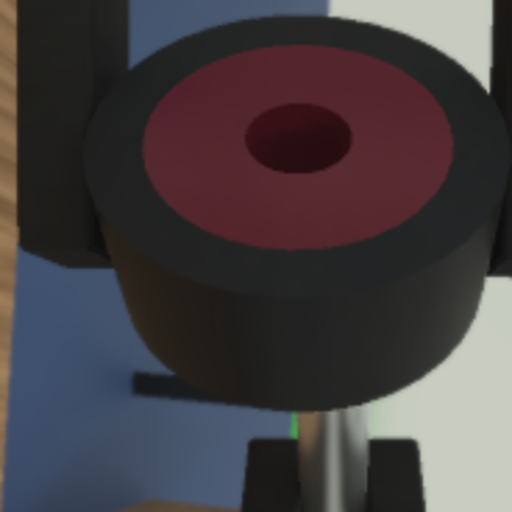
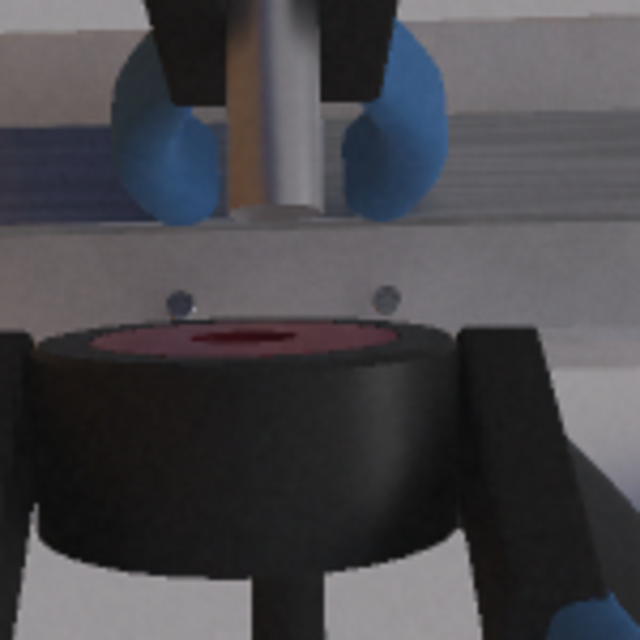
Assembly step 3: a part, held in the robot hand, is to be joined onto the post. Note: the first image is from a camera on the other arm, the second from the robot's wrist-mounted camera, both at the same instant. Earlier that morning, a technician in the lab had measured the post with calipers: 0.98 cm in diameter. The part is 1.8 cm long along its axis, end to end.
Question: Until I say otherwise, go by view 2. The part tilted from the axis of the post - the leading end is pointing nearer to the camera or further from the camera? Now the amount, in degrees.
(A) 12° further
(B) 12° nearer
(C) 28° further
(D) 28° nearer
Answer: B
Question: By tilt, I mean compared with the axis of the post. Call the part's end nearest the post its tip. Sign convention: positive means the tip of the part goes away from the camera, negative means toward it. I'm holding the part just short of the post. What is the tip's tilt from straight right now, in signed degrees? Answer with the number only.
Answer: -12
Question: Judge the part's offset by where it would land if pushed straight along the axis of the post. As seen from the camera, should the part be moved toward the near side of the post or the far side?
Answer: far
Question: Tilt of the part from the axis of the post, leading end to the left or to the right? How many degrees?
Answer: 0°
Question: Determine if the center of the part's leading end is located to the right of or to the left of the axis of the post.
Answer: left
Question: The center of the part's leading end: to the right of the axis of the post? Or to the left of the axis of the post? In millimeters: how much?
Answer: left, 3.4 mm
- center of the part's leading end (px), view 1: (304, 268)
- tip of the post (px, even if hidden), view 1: (333, 372)
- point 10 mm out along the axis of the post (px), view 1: (333, 307)
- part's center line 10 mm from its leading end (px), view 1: (301, 202)
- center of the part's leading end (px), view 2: (244, 336)
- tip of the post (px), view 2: (275, 213)
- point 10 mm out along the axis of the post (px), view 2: (277, 309)
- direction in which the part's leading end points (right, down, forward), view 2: [-0.02, -1.00, -0.10]
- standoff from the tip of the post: 13.1 mm
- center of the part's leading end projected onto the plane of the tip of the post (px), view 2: (242, 207)
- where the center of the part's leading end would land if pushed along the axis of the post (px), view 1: (307, 354)
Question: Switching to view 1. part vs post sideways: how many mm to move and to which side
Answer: 3.3 mm, right
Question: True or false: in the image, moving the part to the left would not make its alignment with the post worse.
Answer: False
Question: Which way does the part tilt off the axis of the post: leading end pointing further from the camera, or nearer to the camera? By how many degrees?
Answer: further, 12°
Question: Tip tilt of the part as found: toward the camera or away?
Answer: As found, the tip is tilted 12° away from the camera.
